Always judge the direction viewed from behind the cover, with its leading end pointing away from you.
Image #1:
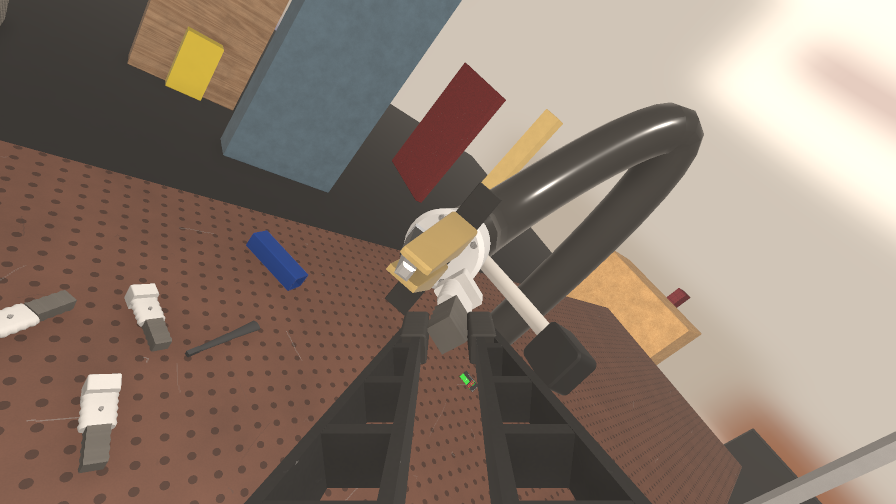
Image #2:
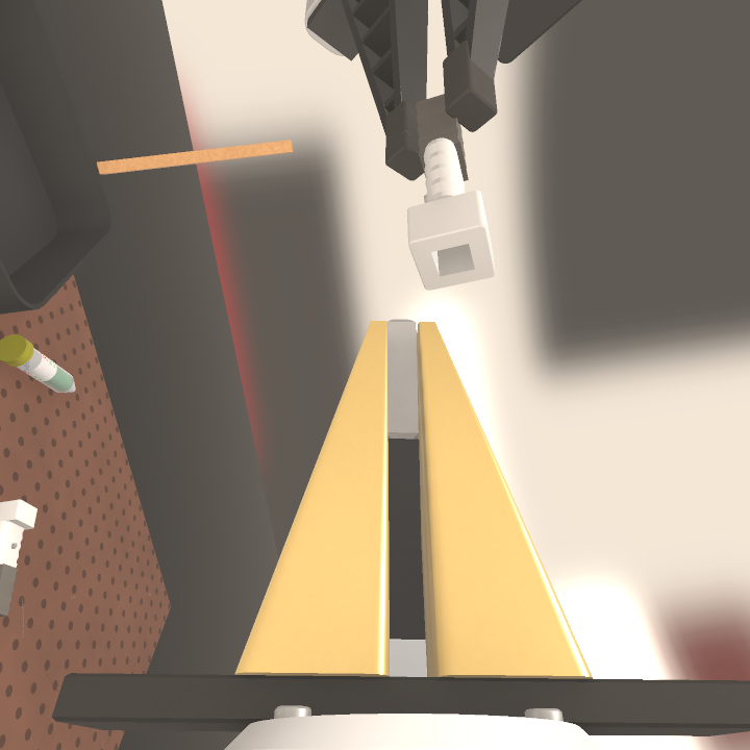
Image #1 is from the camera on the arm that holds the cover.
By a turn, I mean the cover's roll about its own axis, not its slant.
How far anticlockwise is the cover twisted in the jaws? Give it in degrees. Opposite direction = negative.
32
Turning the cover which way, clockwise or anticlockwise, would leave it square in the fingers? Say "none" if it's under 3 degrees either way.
Clockwise
